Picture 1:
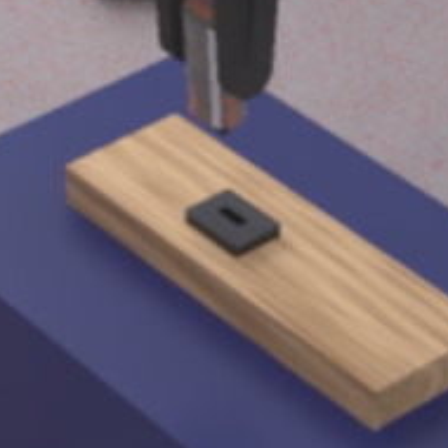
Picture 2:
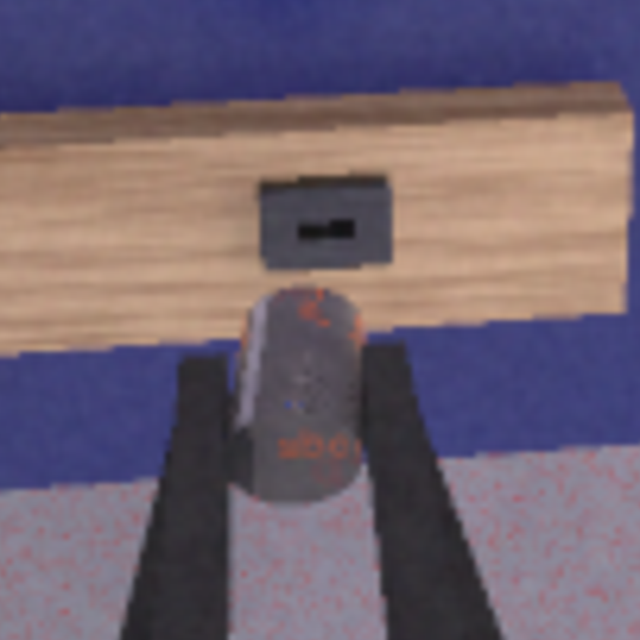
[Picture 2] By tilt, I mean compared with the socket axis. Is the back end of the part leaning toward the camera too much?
Yes

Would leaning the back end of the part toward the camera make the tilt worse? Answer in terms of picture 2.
Yes

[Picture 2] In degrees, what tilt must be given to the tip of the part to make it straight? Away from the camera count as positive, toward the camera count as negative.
-7°

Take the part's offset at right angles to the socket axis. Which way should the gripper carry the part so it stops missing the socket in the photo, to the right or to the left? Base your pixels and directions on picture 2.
It should carry it to the right.

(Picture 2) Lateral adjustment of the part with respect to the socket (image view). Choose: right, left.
Right

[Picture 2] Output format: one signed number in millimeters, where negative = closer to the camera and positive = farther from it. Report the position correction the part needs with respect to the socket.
7.0

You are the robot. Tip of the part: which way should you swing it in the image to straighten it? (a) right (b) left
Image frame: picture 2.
b
